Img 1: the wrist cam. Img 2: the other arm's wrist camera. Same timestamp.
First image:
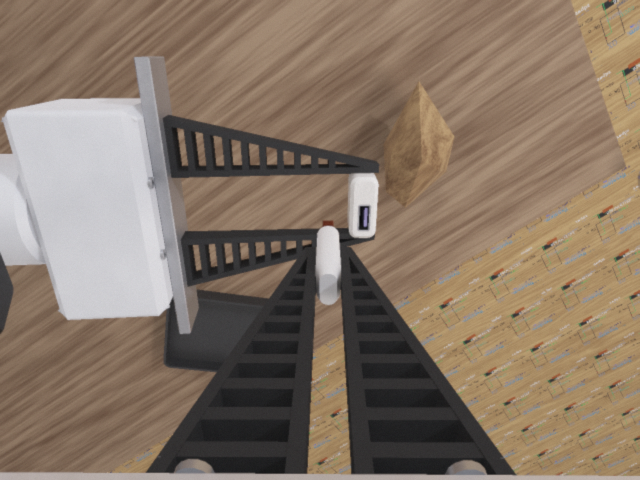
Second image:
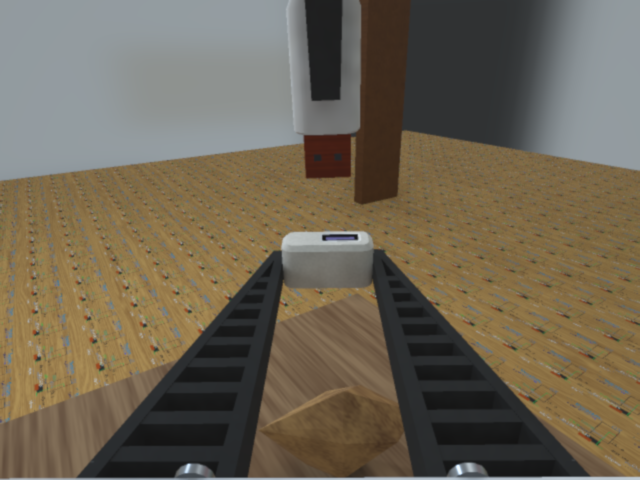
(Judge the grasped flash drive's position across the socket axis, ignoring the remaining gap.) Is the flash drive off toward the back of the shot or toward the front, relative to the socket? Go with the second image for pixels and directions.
Toward the front
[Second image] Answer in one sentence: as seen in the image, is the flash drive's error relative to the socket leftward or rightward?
Its error is leftward.
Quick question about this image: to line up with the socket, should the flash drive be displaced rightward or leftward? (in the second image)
It should be displaced rightward.
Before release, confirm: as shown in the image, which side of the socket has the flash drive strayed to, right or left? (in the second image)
Left
